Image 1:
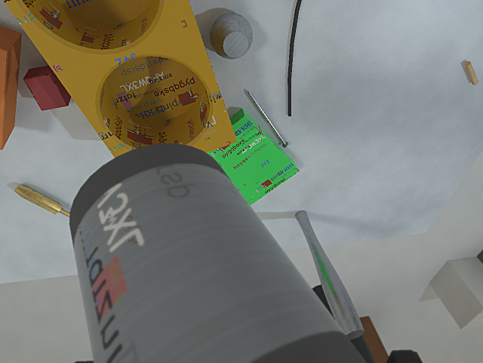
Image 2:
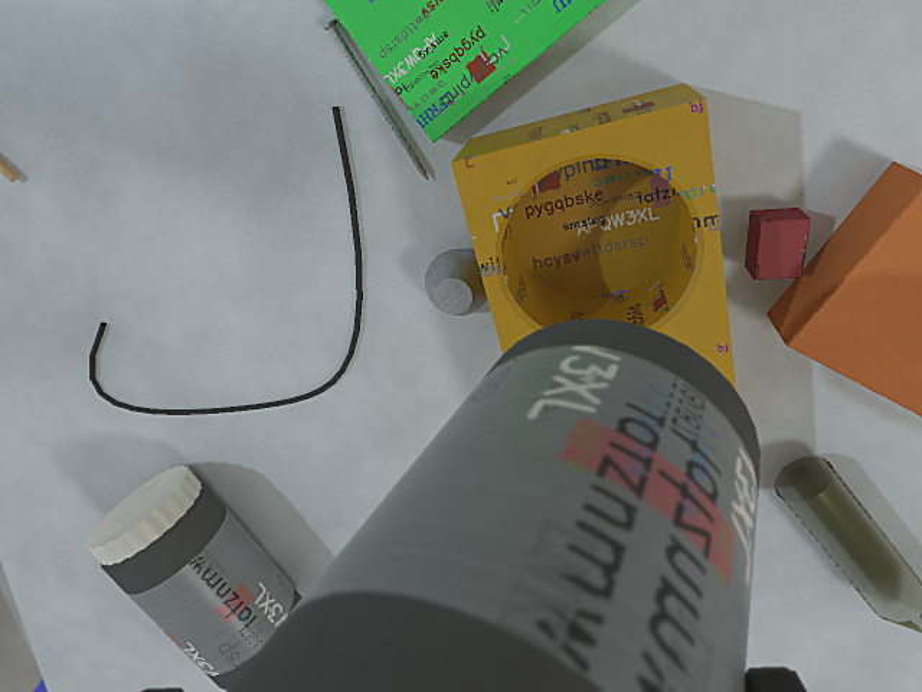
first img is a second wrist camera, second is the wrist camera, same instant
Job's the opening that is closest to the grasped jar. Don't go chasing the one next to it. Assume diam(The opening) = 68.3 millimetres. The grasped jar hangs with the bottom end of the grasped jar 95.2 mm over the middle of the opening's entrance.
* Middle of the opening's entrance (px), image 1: (156, 110)
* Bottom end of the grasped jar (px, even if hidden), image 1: (154, 207)
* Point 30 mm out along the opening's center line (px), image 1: (157, 137)
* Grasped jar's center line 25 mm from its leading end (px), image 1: (174, 252)
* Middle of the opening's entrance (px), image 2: (596, 258)
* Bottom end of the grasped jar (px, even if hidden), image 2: (609, 441)
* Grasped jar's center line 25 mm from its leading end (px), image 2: (580, 510)
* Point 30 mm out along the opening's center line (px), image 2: (599, 291)
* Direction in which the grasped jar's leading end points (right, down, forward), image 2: [0.42, -0.43, 0.80]
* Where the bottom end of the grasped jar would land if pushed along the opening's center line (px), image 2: (596, 285)
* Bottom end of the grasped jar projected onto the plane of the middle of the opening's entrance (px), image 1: (152, 96)
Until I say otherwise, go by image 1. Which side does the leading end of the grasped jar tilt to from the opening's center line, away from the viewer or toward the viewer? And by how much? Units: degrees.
2.9° away
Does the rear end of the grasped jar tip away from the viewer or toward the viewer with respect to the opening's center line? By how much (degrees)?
2.9° toward
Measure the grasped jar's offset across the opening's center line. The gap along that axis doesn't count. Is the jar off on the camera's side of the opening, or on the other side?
the camera's side
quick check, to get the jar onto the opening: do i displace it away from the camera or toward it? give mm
away from the camera, 10.1 mm
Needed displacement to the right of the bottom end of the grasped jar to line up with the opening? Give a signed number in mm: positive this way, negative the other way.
+2.3
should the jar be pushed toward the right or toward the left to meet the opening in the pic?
toward the right
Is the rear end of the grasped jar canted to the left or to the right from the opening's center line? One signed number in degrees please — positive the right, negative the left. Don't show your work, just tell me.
+15.5
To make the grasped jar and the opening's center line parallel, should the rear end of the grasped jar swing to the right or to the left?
Left
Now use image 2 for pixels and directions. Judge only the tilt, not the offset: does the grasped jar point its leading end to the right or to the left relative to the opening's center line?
Right
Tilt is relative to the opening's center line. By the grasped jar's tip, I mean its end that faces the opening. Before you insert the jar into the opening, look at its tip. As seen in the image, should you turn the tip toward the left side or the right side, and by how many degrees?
The left side, 15.7 degrees
